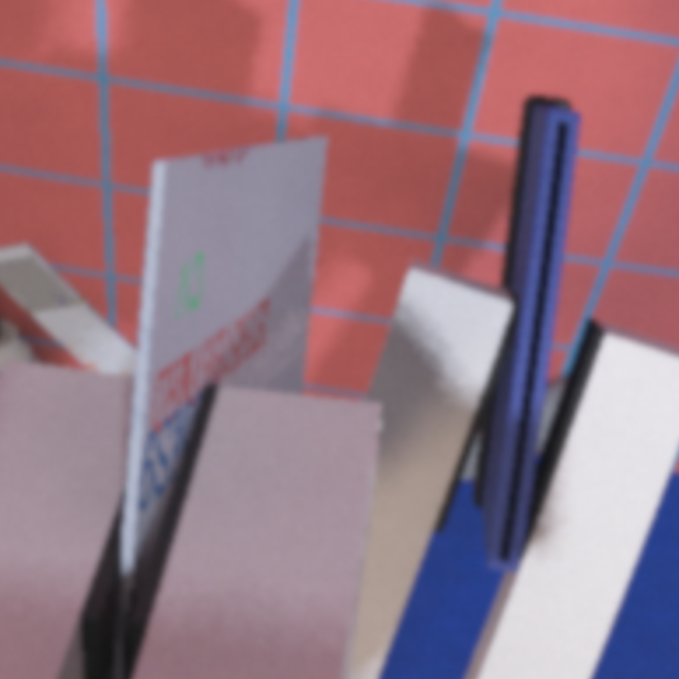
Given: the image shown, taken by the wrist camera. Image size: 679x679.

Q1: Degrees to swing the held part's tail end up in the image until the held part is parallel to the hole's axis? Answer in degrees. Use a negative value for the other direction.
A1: 0
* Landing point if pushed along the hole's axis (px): [303, 356]
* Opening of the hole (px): [535, 345]

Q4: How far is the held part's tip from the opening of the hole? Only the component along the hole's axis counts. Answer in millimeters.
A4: Can't tell exactly when looking along the axis: about 0 to 8 mm. A look from the side would settle it.

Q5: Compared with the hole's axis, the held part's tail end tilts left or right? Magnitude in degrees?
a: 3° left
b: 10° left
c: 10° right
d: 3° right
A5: a

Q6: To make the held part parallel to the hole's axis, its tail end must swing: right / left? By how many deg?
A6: Right, 3°

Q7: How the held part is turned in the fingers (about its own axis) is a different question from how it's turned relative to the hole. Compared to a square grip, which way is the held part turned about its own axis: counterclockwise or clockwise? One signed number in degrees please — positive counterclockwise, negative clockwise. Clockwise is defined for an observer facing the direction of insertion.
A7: 0
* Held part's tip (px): [303, 356]
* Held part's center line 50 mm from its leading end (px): [223, 436]
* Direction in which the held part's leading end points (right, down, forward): [0.16, 0.02, 0.99]

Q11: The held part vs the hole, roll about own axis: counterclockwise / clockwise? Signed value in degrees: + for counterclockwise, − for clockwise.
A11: 2

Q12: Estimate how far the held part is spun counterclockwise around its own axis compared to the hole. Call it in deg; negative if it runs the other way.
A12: 2

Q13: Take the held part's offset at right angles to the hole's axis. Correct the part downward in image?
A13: No

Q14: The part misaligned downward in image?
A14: Yes
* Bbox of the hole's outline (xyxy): [499, 128, 568, 555]
